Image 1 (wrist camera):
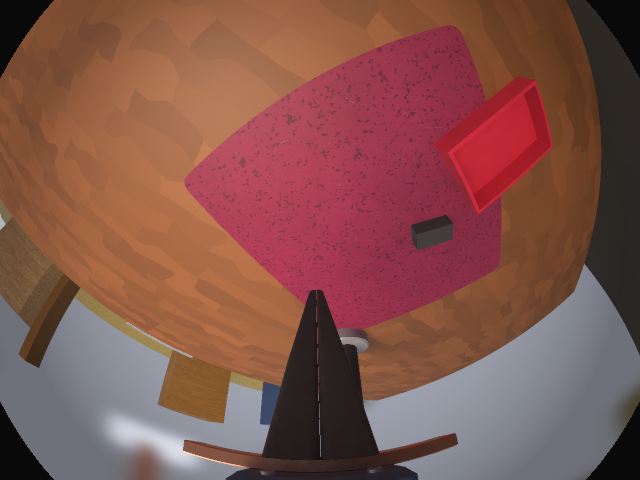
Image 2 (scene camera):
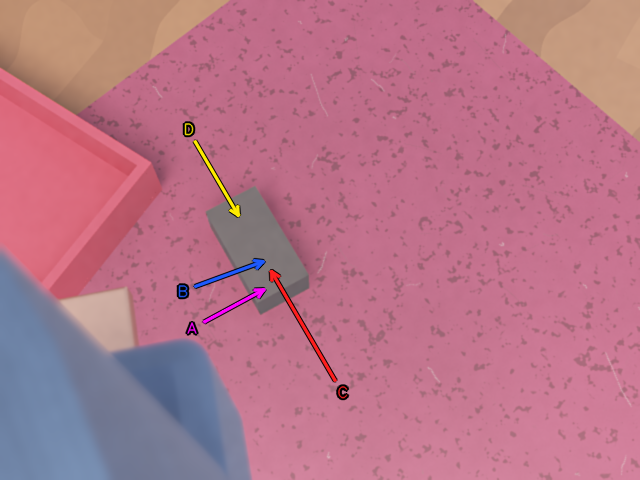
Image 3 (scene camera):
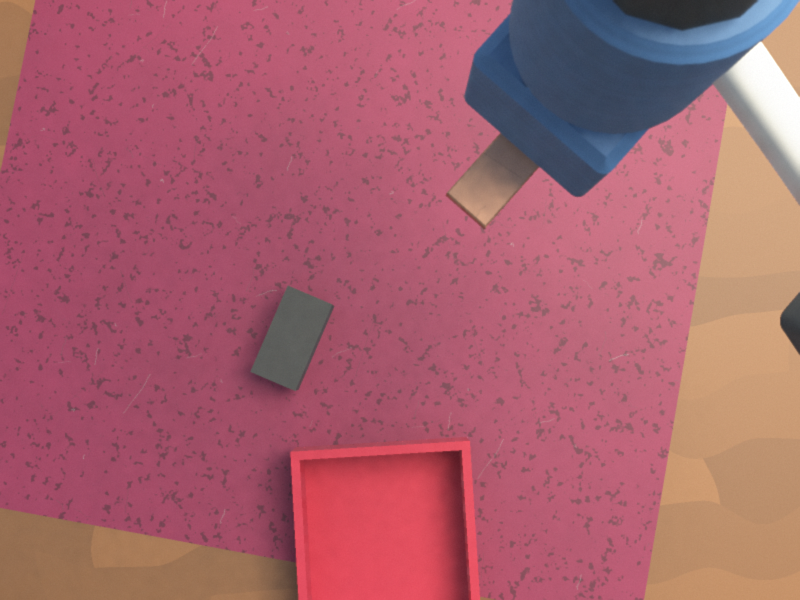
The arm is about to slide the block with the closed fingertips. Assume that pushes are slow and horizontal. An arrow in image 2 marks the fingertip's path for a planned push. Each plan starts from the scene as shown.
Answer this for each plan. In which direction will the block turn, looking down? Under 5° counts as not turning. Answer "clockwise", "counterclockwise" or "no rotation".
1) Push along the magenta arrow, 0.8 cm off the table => counterclockwise
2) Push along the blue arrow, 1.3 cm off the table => counterclockwise
